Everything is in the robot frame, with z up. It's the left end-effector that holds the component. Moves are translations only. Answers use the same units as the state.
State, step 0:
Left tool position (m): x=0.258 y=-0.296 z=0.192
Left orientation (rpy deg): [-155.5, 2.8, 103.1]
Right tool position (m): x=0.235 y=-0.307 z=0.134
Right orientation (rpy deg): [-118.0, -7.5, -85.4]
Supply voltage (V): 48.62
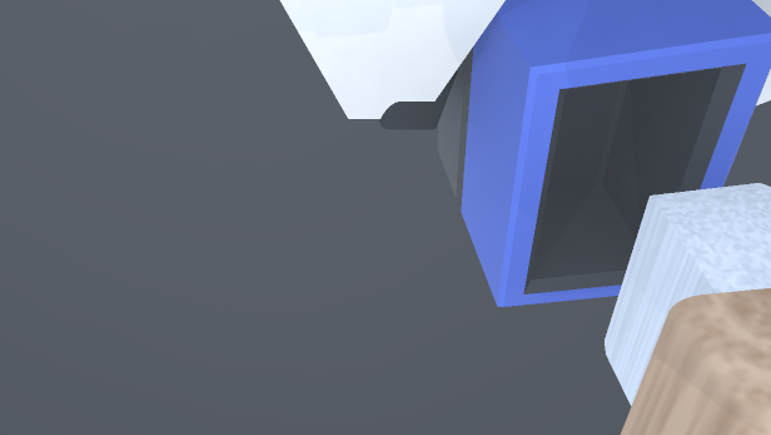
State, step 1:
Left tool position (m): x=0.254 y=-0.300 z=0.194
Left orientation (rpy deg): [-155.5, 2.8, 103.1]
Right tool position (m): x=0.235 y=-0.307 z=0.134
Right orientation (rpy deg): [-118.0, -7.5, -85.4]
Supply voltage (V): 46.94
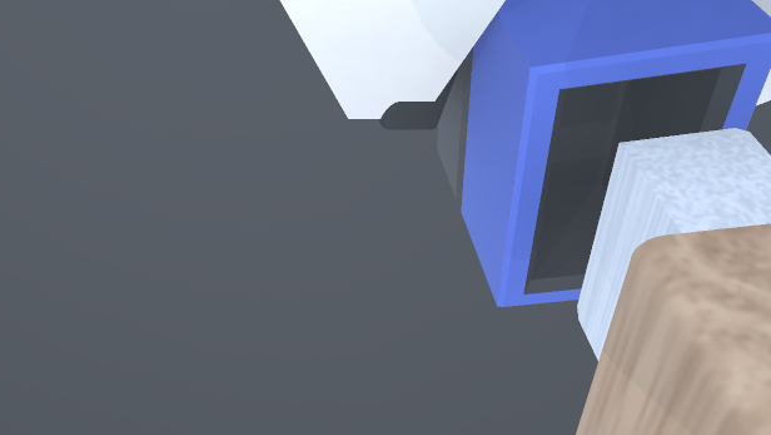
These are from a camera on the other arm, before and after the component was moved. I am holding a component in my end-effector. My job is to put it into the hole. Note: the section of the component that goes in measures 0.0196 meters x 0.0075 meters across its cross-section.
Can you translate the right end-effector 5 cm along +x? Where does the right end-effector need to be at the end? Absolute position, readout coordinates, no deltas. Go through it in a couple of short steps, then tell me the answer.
Now at x=0.235 y=-0.307 z=0.134
Move by x=0.050 y=0.000 z=0.000
x: 0.235 + 0.050 = 0.285
y: -0.307 + 0.000 = -0.307
z: 0.134 + 0.000 = 0.134
Answer: x=0.285 y=-0.307 z=0.134
